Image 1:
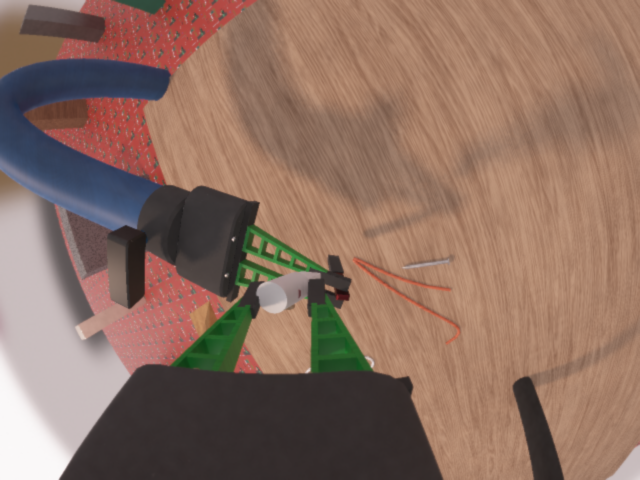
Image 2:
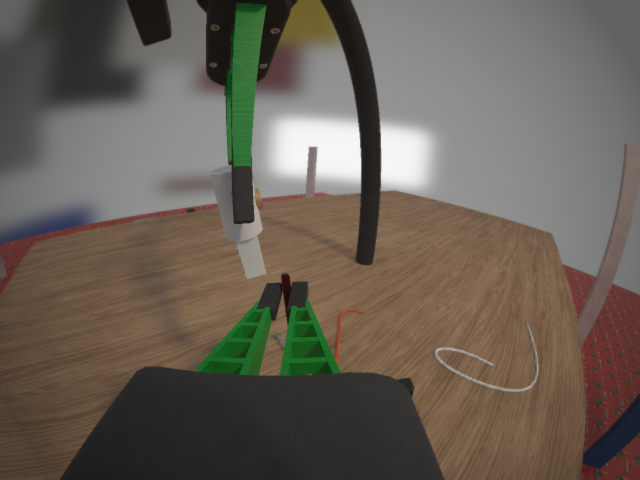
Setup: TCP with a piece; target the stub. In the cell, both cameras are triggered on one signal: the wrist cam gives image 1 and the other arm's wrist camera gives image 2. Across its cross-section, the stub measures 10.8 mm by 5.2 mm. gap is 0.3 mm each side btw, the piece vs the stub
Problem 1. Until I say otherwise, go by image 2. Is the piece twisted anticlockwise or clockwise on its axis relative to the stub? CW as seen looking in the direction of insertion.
Anticlockwise
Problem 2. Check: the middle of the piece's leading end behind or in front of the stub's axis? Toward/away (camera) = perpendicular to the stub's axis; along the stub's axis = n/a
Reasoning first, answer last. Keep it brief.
Image 2: leading end at (253, 269), stub at (284, 273)
Image 1: leading end at (310, 279), stub at (343, 298)
Let g be the gap along the axis, d the offset away from image 2's camera, and s the offset to the right in image 2
s ≈ -17.5 mm
In image 2 it looks 4.1 mm out along the axis: 0.99 g + 0.15 d + 0.01 s = 4.1
In image 1 it looks -20.0 mm across the axis (right is positive): 0.94 d - 0.35 s = -20.0
Solving: g = 8.5 mm, d = -27.8 mm
So: In front
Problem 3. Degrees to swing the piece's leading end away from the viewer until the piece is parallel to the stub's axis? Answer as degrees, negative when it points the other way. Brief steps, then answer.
If it were straight, the piece would be seen about 83° from end-on
It's seen about 59° from end-on
Its tail end leans 83 - 59 = 24° toward the viewer, so its leading end points away from the viewer
So: -24
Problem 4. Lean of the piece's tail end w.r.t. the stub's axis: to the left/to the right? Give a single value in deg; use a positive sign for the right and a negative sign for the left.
-6
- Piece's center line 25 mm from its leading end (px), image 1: (294, 286)
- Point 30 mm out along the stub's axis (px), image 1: (347, 316)
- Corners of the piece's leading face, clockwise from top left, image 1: (300, 271), (320, 272), (320, 287), (300, 284)
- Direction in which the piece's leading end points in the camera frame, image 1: [0.38, -0.05, 0.92]
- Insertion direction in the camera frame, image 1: [-0.03, -0.21, 0.98]
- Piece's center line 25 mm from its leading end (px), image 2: (242, 225)
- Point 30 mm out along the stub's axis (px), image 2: (279, 226)
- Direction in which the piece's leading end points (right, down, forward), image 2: [0.10, 0.89, 0.45]
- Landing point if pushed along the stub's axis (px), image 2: (255, 284)
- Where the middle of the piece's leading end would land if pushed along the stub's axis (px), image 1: (310, 275)
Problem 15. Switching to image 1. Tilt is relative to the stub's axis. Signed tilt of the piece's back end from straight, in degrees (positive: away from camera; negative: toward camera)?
-12°
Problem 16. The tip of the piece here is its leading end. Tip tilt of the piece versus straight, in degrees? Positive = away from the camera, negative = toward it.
+12°
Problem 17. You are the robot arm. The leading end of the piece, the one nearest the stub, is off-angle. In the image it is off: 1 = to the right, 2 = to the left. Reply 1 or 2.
1
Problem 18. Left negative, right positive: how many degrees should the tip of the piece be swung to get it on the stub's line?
-23°
